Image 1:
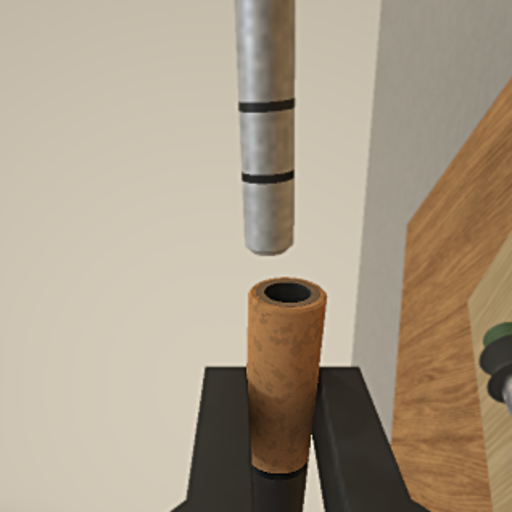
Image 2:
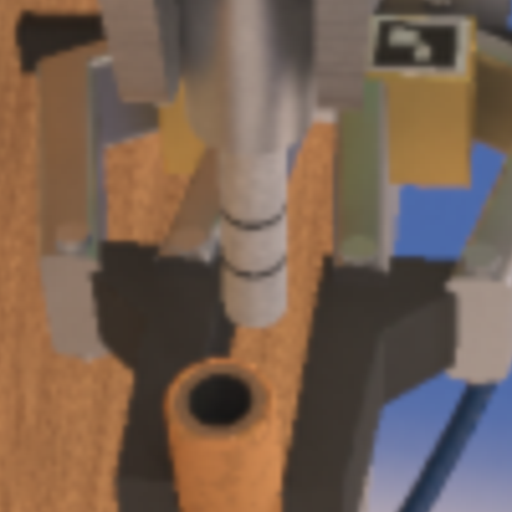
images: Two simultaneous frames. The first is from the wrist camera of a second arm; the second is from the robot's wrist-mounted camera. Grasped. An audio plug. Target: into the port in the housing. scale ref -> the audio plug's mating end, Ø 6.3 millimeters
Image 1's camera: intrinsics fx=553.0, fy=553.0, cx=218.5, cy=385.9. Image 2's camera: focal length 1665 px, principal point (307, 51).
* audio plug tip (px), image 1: (269, 250)
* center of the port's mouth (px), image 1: (287, 292)
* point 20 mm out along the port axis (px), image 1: (297, 146)
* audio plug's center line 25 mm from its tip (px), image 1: (265, 19)
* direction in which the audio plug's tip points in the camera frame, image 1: [0.07, 0.84, 0.53]
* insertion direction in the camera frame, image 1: [0.01, 0.82, 0.58]
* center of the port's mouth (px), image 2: (220, 400)
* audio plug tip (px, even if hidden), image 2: (255, 308)
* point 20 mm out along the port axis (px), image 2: (204, 271)
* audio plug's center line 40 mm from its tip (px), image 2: (249, 25)
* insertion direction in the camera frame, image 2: [0.04, 0.75, 0.66]
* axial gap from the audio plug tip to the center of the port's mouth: 8.6 mm
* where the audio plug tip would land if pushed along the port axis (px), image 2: (260, 361)
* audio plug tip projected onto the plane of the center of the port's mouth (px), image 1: (266, 309)

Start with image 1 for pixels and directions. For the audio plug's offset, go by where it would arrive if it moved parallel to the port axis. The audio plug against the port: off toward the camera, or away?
toward the camera

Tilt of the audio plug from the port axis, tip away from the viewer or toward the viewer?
toward

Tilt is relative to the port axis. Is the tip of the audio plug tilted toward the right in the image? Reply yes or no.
yes
